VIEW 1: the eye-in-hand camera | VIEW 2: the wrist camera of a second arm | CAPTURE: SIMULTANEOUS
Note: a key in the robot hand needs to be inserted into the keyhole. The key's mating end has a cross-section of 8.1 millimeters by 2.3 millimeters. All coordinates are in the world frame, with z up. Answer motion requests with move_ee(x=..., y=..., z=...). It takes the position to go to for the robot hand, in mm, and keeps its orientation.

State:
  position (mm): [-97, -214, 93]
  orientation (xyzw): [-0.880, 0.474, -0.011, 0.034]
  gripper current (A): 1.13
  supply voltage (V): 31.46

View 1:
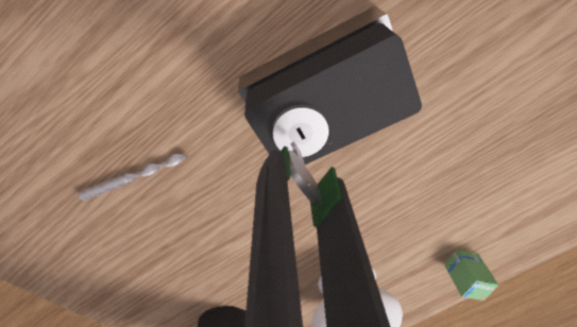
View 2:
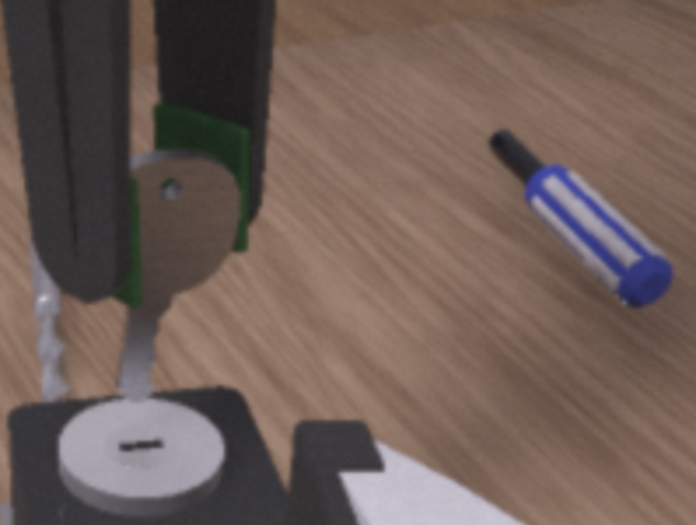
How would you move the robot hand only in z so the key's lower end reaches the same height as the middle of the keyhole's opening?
move_ee(x=-97, y=-214, z=86)
